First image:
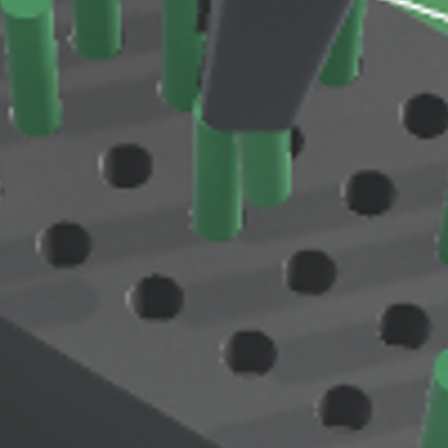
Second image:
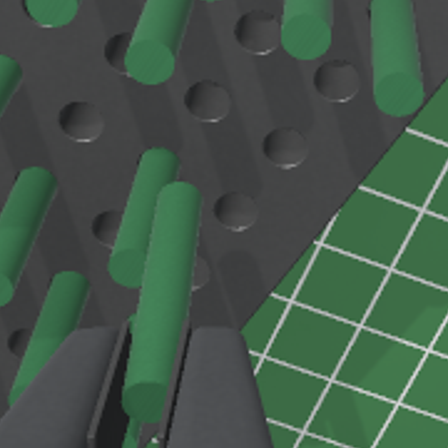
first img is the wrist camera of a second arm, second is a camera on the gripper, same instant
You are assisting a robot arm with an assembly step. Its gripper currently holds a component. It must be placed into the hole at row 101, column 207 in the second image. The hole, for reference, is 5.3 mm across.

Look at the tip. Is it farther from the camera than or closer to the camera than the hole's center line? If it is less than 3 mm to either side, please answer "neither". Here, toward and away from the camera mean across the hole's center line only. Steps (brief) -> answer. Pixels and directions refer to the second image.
The second image: tip at (180, 200), hole at (207, 101)
The first image: tip at (265, 185), hole at (309, 272)
Let g be the gap along the axis, d the offset away from the second image's camera, and s the offset to the right in the second image
s ≈ -0.5 mm
In the second image it looks 11.1 mm out along the axis: 0.51 g + 0.86 d = 11.1
In the first image it looks -5.0 mm across the axis (right is positive): -0.99 d - 0.13 s = -5.0
Solving: g = 13.1 mm, d = 5.1 mm
So: farther
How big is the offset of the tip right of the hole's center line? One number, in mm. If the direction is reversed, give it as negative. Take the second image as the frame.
-0.5
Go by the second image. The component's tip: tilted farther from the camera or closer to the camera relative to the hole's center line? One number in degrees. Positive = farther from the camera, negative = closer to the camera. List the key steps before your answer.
Tip at (180, 200)
20 mm back along its center line: (159, 334)
If it were straight, that would be at (151, 322)
The difference has a component of 9.6 px farther from the camera
At about 8.47 px/mm, that's 9.6 / 8.47 = 1.1 mm
Its tail end leans asin(1.1 / 20) = 3° that way, so its tip points closer to the camera
So: -3
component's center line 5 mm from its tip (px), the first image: (264, 158)
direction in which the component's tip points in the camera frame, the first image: [0.05, 0.32, 0.95]
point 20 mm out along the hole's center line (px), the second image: (185, 198)
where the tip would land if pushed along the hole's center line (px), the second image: (195, 136)
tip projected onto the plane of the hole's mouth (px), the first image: (261, 257)
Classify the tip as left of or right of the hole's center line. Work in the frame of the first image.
left
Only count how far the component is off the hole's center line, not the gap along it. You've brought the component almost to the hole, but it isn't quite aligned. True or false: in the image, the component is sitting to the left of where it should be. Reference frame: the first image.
True
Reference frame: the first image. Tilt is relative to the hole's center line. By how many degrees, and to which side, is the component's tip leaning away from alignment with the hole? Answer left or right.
4 degrees, right
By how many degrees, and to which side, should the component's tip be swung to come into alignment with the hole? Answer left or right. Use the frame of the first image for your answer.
4 degrees, left
